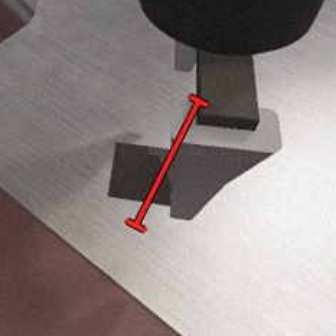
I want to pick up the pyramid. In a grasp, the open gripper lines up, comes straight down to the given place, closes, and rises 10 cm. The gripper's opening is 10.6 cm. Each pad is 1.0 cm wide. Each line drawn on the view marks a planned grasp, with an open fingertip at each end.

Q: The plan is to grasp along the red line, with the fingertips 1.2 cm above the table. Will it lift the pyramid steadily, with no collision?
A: No
